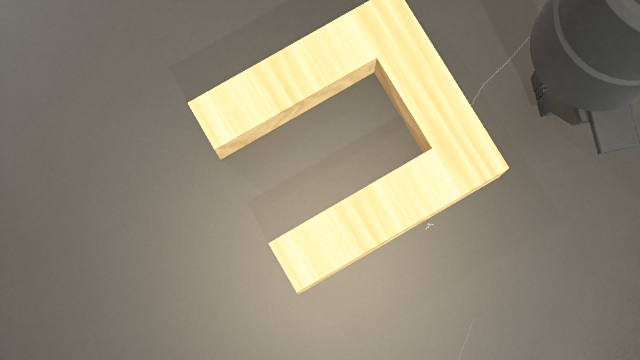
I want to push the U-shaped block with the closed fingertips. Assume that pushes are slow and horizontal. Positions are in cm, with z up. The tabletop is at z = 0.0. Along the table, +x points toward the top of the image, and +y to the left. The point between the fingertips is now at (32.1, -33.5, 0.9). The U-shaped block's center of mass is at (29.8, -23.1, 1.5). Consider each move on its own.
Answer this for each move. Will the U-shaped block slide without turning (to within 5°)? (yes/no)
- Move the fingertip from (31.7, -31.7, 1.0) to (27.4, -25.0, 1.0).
no
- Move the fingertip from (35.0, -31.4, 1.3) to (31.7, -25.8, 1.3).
yes
